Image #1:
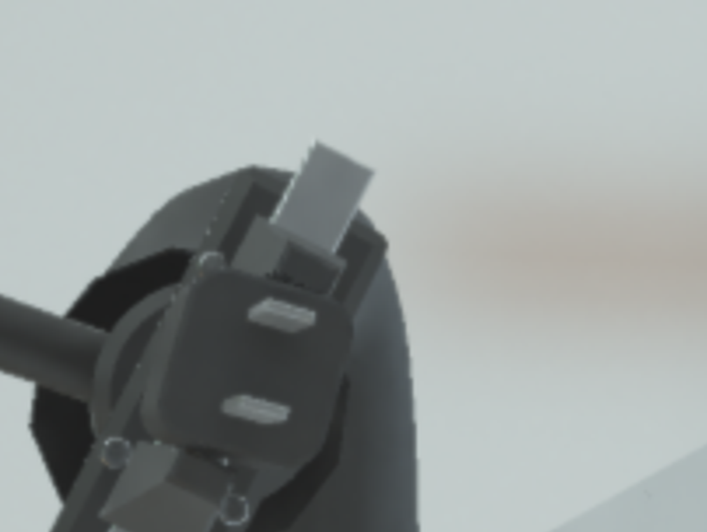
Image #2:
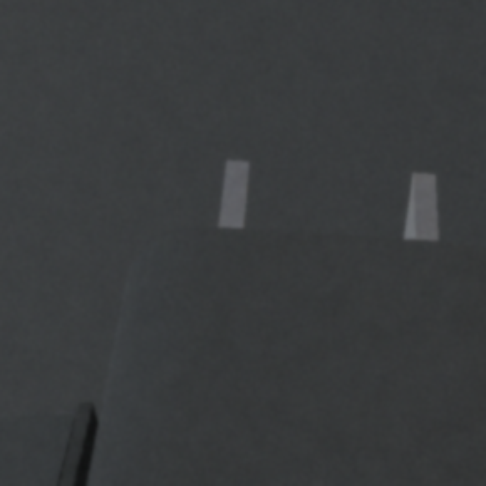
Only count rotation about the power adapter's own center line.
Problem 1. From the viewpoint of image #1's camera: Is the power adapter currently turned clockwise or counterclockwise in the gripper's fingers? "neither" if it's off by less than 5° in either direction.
Counterclockwise
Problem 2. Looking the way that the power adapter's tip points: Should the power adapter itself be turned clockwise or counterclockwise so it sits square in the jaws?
Counterclockwise
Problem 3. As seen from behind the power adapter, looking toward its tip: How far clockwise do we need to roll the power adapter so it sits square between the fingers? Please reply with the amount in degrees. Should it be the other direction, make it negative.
-11
